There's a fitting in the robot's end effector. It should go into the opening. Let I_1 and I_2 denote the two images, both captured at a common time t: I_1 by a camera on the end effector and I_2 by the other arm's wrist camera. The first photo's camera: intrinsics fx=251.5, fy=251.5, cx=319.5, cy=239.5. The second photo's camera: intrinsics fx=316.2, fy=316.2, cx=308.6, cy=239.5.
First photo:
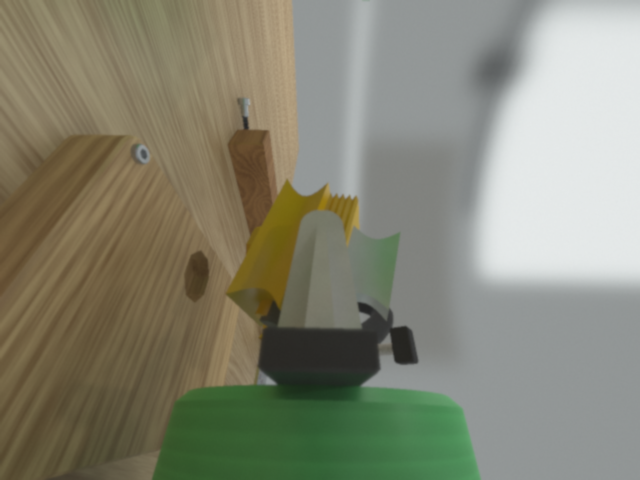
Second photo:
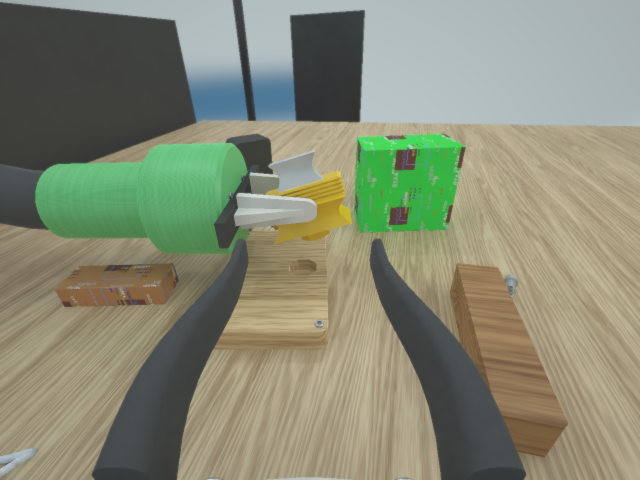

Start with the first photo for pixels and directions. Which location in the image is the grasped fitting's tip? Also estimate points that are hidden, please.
(258, 249)
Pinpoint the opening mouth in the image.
(197, 275)
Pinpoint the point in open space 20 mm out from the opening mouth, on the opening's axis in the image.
(243, 276)
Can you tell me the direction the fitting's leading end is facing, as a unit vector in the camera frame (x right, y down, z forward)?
[-0.95, -0.15, 0.28]
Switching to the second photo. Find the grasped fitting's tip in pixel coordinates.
(316, 234)
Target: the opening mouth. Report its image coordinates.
(302, 267)
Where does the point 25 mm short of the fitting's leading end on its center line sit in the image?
(306, 203)
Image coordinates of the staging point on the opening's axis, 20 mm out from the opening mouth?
(301, 245)
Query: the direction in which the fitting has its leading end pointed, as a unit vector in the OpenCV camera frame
[0.30, 0.89, 0.35]
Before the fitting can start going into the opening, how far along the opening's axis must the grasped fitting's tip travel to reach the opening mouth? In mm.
25.9 mm
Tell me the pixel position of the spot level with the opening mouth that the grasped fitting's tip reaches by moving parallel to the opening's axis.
(317, 263)
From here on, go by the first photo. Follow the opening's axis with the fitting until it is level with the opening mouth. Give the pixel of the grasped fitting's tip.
(200, 247)
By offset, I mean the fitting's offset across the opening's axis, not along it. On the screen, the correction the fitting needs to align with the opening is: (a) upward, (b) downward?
(b) downward
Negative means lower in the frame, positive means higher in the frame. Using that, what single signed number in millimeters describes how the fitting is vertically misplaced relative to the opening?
+12.3 mm
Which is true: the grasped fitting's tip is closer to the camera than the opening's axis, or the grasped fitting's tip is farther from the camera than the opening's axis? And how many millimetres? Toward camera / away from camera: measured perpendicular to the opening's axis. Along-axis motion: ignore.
0.9 mm farther
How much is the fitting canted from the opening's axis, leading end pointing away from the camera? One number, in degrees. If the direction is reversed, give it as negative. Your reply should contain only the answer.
+15
